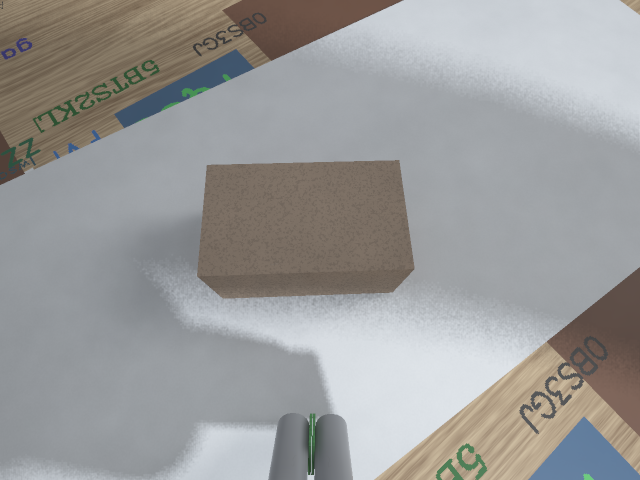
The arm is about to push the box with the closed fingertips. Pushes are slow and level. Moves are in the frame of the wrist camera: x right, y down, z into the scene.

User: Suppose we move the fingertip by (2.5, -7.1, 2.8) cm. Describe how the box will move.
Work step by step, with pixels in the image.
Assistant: The push goes from (312, 426) to (363, 255).
In the image, it goes mostly up.
The center of mass is at (306, 233). Projected to the push's height, it's at (306, 239).
The push's line passes right of the center of mass.
Pushing up, right of the center of mass, turns it counterclockwise.
Answer: It slides, and turns counterclockwise by about 20° (seen from above).
